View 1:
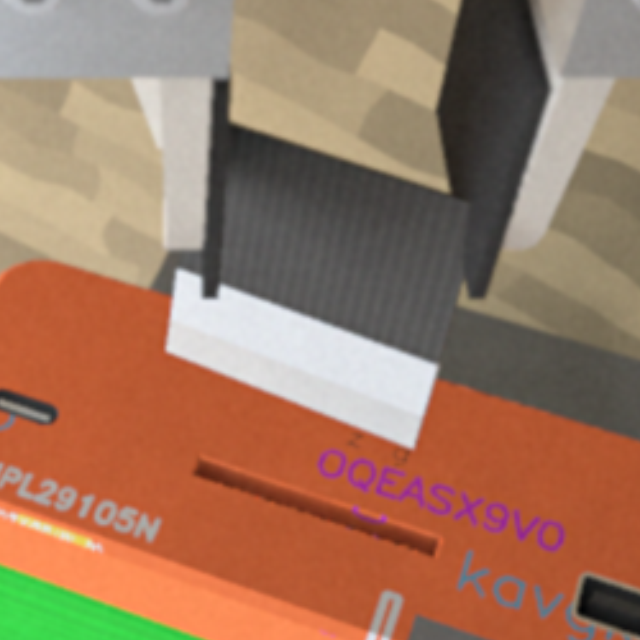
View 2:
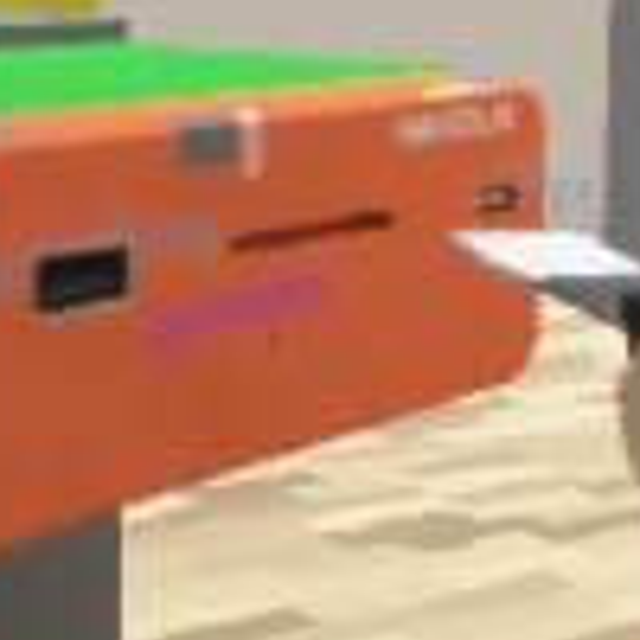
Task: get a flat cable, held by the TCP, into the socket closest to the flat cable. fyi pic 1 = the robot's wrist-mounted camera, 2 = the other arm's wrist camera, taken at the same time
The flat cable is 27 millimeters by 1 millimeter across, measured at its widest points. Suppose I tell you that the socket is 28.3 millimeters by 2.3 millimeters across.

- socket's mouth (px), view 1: (314, 505)
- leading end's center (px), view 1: (287, 395)
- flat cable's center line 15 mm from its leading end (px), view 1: (314, 269)
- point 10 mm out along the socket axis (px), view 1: (324, 457)
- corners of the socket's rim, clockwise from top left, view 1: (200, 457), (440, 538), (434, 555), (193, 473)
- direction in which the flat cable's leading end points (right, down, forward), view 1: [-0.10, 0.79, 0.61]
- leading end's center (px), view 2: (511, 237)
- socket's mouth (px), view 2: (317, 234)
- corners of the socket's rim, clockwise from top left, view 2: (233, 238), (393, 209), (392, 230), (233, 261)
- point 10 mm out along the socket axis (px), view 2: (396, 244)
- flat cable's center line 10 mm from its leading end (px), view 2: (594, 278)
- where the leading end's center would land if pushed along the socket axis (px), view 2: (342, 216)
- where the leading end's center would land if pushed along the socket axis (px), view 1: (272, 502)

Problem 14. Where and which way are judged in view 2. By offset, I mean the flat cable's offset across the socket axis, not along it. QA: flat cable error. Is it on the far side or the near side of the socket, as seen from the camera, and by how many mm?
Far side, 4.2 mm

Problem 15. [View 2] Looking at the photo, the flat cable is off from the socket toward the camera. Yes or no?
No

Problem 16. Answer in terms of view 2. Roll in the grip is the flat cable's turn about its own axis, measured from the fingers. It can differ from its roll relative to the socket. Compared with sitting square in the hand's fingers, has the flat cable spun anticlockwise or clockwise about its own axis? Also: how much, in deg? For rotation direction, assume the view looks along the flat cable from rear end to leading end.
28° clockwise

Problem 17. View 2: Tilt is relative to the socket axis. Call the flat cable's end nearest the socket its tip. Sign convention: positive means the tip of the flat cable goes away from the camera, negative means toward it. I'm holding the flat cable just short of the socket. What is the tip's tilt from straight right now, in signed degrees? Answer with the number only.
-4

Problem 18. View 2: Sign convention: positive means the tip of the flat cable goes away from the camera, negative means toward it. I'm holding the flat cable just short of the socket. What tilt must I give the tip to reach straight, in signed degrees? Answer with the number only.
4

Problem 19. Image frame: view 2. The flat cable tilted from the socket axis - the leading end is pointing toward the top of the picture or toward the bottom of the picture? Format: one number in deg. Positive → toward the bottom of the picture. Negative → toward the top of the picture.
-18

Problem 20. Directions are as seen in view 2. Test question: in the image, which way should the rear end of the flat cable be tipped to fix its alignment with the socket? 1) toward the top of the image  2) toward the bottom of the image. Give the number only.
1

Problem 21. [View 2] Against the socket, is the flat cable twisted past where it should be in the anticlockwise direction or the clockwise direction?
clockwise

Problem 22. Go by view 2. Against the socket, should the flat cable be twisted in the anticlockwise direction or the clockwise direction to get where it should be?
anticlockwise
